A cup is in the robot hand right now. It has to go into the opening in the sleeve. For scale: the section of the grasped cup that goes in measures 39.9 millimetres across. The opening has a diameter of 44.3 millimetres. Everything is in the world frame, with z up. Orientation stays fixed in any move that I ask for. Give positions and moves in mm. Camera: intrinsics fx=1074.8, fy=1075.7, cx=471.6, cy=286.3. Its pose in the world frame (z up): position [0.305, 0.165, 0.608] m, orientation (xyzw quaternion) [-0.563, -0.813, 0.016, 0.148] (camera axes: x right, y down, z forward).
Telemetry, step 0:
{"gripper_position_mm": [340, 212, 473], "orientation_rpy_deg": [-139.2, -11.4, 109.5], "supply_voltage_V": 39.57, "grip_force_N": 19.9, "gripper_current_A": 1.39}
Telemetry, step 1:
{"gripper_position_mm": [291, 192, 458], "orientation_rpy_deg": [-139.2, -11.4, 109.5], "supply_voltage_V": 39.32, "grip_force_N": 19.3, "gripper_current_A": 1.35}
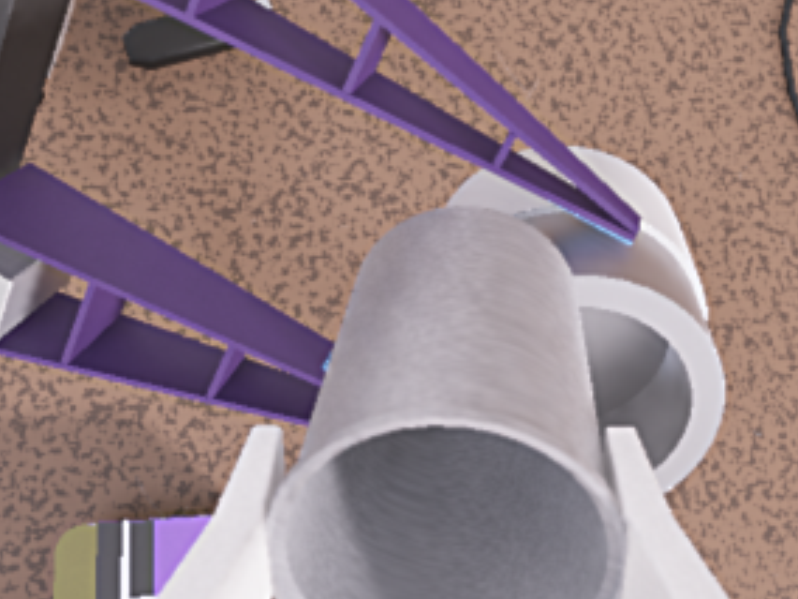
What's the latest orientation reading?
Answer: [-139.2, -11.4, 109.5]
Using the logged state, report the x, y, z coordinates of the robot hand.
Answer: [291, 192, 458]
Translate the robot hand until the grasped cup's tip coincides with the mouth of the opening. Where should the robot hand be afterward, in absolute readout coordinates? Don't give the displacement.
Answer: [299, 220, 448]
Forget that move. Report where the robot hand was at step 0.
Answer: [340, 212, 473]
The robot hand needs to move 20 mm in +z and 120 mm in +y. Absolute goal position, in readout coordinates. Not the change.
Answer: [291, 312, 478]
